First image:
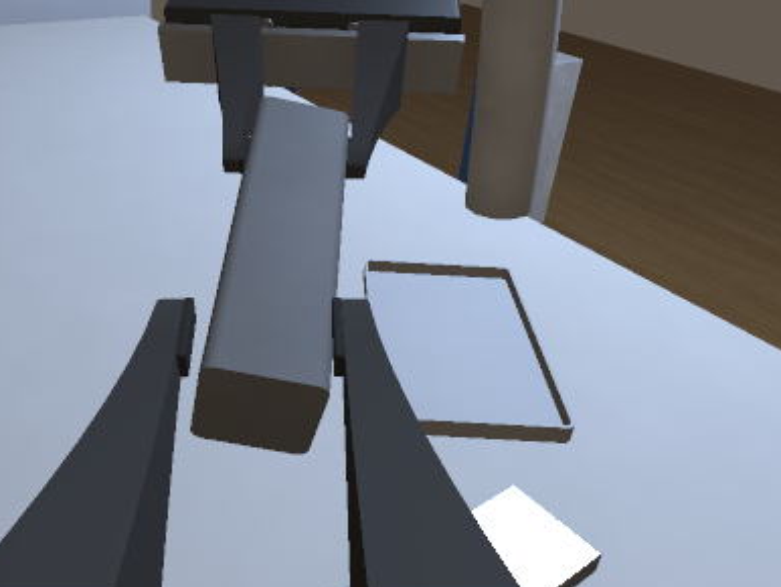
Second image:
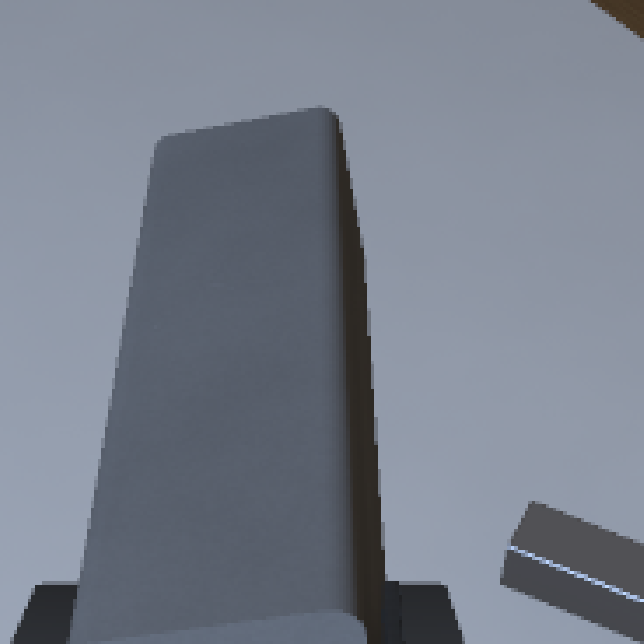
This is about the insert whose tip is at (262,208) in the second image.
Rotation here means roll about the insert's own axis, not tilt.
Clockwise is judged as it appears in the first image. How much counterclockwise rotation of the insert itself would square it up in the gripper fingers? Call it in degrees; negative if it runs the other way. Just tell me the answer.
+11.1

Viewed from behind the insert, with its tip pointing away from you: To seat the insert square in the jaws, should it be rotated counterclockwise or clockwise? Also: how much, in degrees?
Clockwise, 11.1°

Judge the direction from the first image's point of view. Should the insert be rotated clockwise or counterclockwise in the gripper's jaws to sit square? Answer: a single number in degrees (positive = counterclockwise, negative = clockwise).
+11.1
